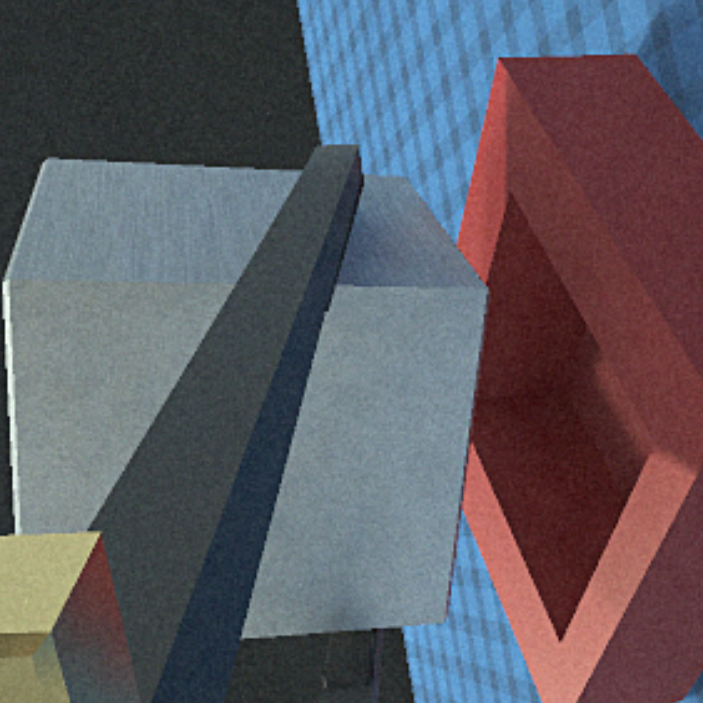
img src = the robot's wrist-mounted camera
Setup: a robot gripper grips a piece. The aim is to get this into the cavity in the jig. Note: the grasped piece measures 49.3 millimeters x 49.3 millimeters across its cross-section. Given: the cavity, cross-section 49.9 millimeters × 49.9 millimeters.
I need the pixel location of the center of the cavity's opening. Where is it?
(535, 420)
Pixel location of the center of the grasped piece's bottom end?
(427, 383)
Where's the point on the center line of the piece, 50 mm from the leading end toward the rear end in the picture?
(66, 386)
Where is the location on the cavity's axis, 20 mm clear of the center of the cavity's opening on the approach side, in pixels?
(412, 441)
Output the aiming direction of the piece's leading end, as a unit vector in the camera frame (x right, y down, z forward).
[0.95, 0.00, 0.31]
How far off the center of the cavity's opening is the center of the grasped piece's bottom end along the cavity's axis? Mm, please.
16 mm
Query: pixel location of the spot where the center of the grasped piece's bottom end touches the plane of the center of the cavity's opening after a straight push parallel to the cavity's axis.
(525, 368)
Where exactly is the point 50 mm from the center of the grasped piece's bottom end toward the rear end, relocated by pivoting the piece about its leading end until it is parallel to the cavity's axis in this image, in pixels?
(68, 437)
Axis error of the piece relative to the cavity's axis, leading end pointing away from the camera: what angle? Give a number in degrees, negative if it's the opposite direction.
-4
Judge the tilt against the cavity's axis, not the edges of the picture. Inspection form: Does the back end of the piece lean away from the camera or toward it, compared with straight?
The back end leans 4° away from the camera.
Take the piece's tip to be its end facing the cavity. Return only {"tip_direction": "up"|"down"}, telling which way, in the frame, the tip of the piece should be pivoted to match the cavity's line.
{"tip_direction": "up"}
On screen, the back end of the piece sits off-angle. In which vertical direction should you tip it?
Down
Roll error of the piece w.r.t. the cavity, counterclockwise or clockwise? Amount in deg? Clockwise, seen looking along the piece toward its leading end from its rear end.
counterclockwise, 22°
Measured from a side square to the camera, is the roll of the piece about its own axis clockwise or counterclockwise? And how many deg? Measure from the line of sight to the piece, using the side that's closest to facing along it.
clockwise, 26°
